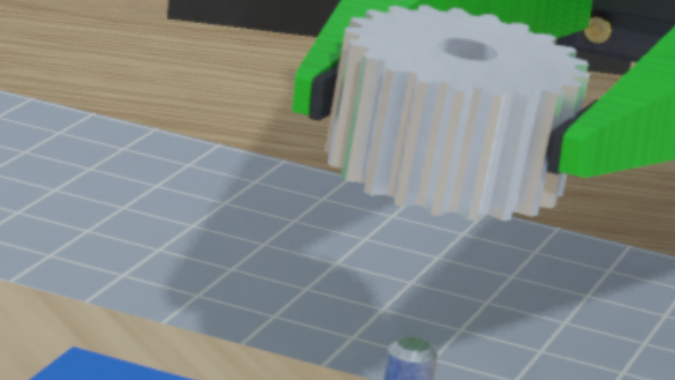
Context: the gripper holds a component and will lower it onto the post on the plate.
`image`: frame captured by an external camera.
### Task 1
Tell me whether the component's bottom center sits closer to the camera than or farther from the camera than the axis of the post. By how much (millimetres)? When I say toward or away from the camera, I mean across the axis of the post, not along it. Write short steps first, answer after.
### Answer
Bottom at (443, 169), post at (413, 344)
Gap along the axis ≈ 24.4 mm
Pushed straight on, it lands at (419, 340)
Its miss has a component of 4.8 px farther from the camera
Scale that way ≈ 3.03 px/mm
Offset = 4.8 / 3.03 = 1.6 mm
Final answer: 1.6 mm farther
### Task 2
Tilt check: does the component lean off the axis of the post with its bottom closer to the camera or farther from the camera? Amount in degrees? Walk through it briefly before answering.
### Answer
If it were straight, the component would be seen about 71° from end-on
It's seen about 68° from end-on
Its top leans 71 - 68 = 3° closer to the camera, so its bottom points farther from the camera
Final answer: 3° farther
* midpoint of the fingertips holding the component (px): (432, 125)
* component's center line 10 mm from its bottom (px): (458, 96)
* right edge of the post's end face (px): (430, 346)
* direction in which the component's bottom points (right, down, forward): [-0.15, 0.87, 0.46]
